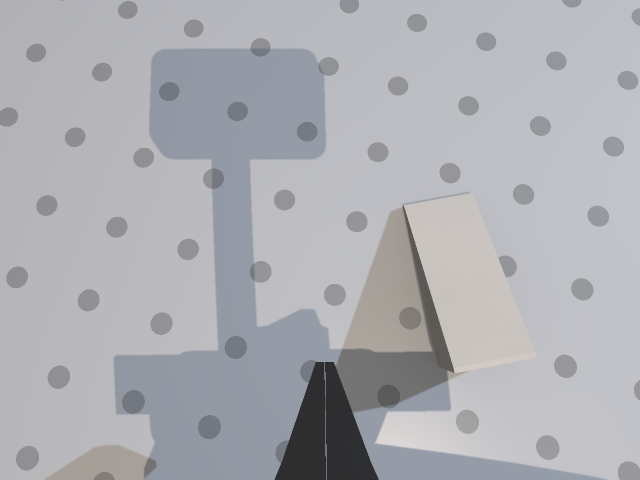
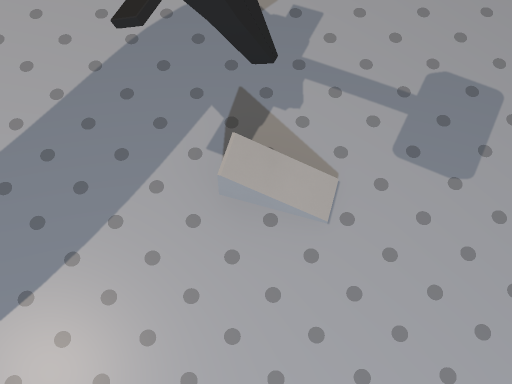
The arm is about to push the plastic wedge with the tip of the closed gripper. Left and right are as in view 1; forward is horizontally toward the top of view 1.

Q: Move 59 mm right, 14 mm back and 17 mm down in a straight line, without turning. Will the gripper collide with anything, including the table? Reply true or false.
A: false
